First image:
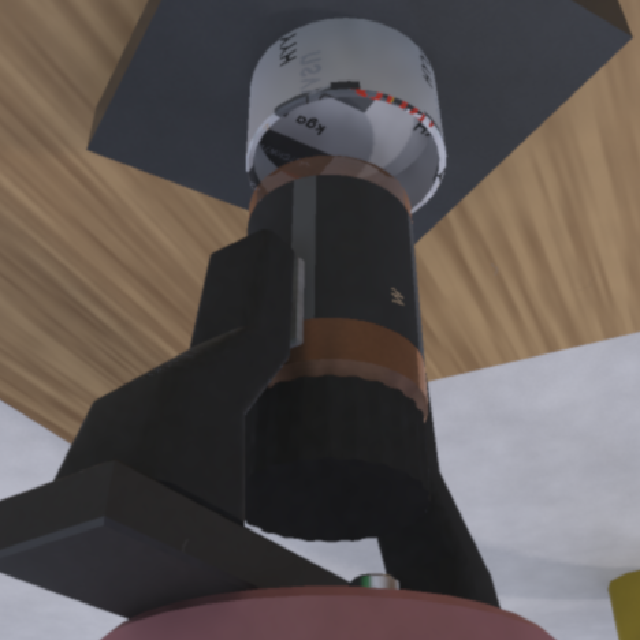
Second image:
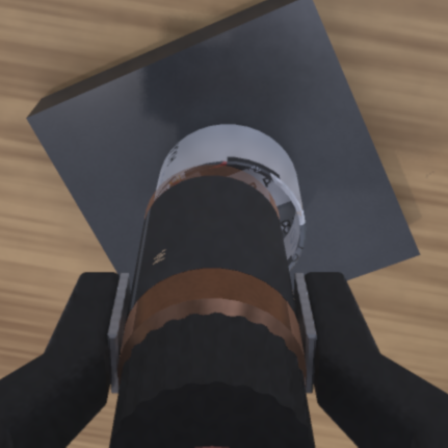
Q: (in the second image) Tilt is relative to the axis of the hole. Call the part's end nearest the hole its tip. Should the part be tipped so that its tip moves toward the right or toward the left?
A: Its tip should move toward the right.
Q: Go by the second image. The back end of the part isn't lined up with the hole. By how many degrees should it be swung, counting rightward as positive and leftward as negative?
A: -2°
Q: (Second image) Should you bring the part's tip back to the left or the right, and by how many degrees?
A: The right, 2°
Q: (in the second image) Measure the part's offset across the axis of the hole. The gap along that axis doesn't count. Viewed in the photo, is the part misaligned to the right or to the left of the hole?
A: Left
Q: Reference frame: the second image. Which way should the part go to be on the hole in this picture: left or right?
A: right
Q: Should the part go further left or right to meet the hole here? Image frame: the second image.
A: right
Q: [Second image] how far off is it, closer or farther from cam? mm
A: closer, 5.6 mm
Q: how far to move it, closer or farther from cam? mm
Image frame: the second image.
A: farther, 5.6 mm
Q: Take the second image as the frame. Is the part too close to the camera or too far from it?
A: Too close
